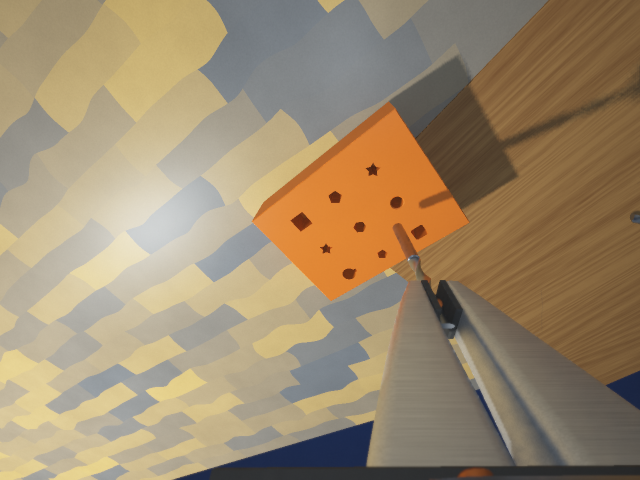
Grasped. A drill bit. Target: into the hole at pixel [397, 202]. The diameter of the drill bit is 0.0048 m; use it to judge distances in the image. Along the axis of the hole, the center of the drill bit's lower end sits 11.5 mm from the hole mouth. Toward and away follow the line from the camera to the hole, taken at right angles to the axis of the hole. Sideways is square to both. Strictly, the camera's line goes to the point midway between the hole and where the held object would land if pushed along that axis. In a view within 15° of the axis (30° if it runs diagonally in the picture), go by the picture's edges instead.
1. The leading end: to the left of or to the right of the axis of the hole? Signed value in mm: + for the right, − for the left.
-3.3

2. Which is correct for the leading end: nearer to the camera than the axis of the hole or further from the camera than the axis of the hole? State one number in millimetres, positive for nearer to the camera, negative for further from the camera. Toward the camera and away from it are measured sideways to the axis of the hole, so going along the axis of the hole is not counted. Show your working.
Leading end at (397, 227), hole at (397, 202)
Gap along the axis ≈ 11.5 mm
Pushed straight in, it lands at (394, 216)
Its miss has a component of 12.5 px further from the camera
Scale that way ≈ 1.8 px/mm
Offset = 12.5 / 1.8 = 6.9 mm
Answer: -6.9

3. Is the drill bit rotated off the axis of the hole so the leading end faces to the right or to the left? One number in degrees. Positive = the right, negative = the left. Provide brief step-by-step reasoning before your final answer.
Leading end at (397, 227)
50 mm back along its center line: (431, 295)
If it were straight, that would be at (417, 296)
The difference has a component of 13.9 px to the right
At about 3.1 px/mm, that's 13.9 / 3.1 = 4.5 mm
Its tail end leans asin(4.5 / 50) = 5° that way, so its leading end points to the left
Answer: -5
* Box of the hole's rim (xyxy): [390, 196, 403, 208]
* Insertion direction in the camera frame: [0.08, -0.50, 0.86]
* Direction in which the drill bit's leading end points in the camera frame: [-0.01, -0.50, 0.87]
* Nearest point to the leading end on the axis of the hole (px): (400, 212)
